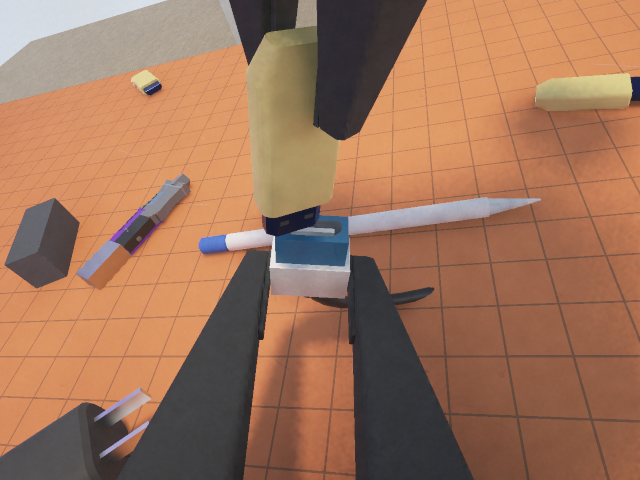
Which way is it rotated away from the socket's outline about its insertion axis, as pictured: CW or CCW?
CCW
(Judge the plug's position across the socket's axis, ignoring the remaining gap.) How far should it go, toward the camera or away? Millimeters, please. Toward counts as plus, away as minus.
-1.8 mm
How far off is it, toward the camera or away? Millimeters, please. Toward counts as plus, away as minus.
+1.8 mm
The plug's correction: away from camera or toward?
Away from the camera.
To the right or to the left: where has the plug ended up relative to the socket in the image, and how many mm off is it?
To the left, 5.0 mm
